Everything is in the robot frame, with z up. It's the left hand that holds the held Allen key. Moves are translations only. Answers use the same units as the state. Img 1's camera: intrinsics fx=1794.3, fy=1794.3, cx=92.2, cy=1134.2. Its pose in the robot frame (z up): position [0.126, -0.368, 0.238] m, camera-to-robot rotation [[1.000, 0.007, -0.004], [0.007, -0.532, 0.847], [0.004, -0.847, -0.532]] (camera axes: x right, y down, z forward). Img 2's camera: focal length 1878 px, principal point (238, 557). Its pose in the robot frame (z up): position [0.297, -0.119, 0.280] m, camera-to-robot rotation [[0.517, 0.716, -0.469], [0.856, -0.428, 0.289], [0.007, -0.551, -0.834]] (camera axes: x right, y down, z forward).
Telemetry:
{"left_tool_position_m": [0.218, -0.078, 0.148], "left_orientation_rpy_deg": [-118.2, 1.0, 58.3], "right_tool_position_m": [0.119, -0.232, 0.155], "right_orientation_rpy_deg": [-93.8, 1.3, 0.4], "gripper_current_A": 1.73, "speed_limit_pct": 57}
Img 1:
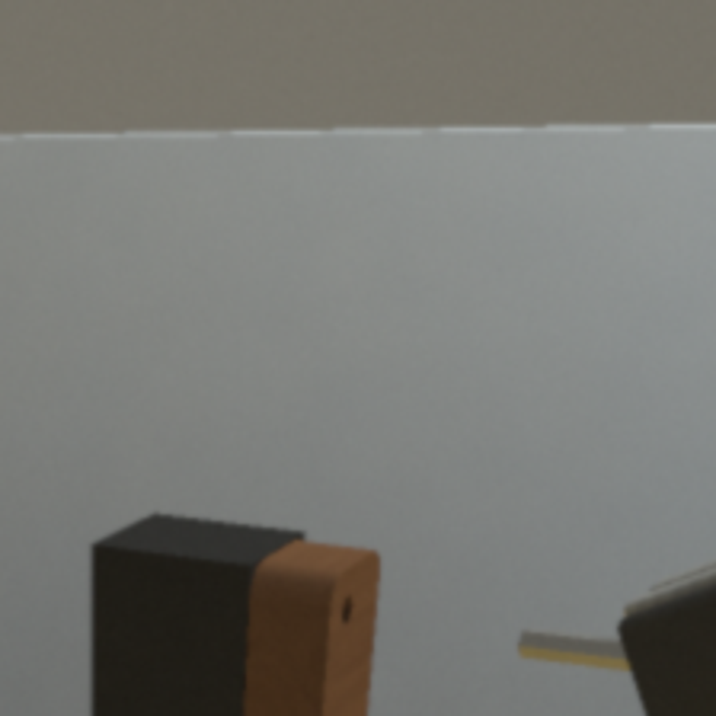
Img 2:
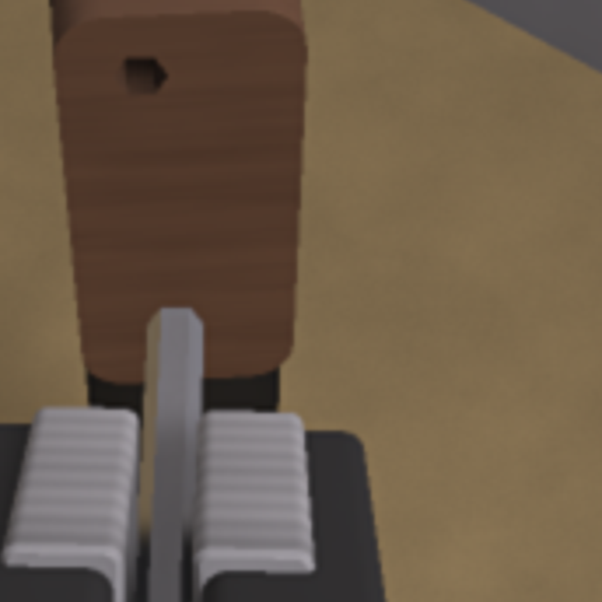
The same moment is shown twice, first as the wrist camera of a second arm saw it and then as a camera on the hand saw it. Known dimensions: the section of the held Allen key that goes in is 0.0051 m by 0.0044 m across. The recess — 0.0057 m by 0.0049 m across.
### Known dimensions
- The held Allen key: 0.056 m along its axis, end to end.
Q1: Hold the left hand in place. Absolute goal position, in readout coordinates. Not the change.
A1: [0.218, -0.078, 0.148]
